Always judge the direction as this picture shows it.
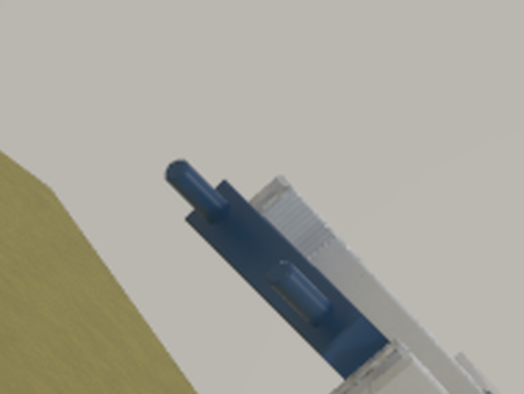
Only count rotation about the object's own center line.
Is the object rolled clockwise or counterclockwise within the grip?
counterclockwise
